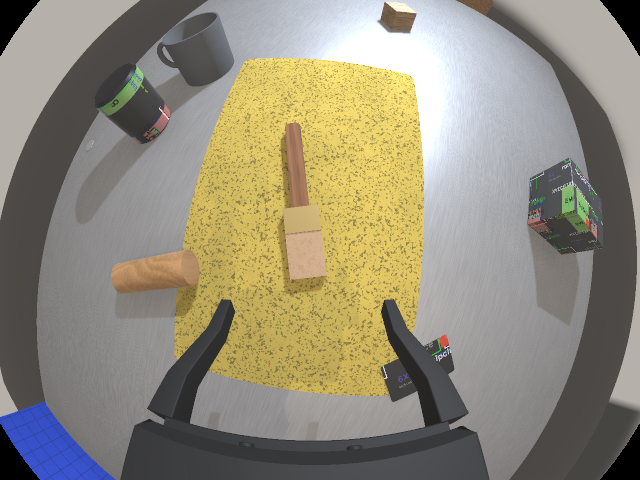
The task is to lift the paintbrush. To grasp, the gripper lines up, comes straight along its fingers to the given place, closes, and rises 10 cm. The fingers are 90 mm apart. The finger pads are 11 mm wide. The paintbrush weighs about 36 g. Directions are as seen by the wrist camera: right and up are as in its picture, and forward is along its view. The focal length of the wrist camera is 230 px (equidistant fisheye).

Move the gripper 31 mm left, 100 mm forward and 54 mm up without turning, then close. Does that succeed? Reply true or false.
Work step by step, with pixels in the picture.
Open fingertips: (239, 226) and (326, 225)
Their height above the table: 8 mm
Way in: clear.
The fingers overlap it by 10 mm from their tips.
Width at the pads: 36 mm
Once gripped, the pads press on it about 5° from head-on.
Weight: about 36 g
Center of mass: (300, 204)
The pads can hold that.
Answer: true

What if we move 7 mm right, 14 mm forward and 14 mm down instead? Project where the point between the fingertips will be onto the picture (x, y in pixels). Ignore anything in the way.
(318, 323)

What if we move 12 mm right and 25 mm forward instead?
(325, 298)

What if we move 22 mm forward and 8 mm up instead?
(308, 288)

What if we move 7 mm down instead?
(307, 319)
